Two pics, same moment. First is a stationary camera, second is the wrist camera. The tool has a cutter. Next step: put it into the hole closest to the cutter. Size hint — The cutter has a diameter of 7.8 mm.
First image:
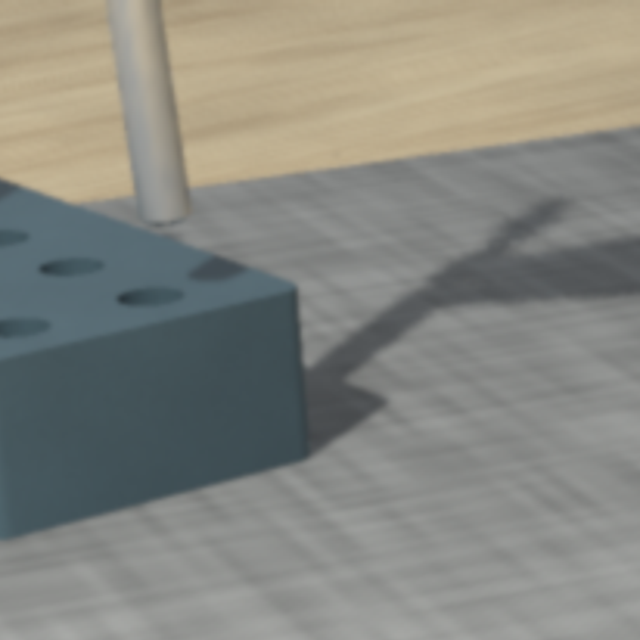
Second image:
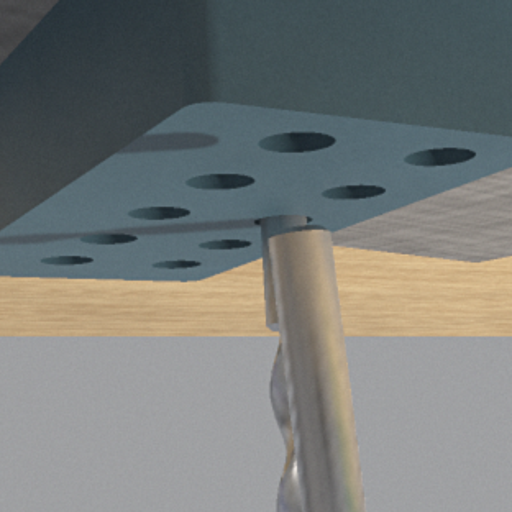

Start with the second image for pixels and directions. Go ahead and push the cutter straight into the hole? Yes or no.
No. Swing the cutter's rear end 4 degrees to the left, pivoting on its leading end. Move the cutter 3.6 mm away from the viewer. Then push it straight in.
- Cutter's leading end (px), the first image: (166, 219)
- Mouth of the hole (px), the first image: (150, 296)
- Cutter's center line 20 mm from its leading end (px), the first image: (145, 86)
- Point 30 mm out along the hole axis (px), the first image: (131, 96)
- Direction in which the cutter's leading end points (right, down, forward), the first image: [0.07, 0.89, 0.46]
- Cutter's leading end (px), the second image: (298, 230)
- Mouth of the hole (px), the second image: (297, 142)
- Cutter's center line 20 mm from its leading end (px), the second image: (318, 389)
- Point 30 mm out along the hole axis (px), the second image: (310, 376)
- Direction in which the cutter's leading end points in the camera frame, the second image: [-0.13, -0.99, 0.02]
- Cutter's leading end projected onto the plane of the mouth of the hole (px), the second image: (293, 135)
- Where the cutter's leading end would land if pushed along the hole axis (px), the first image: (173, 297)
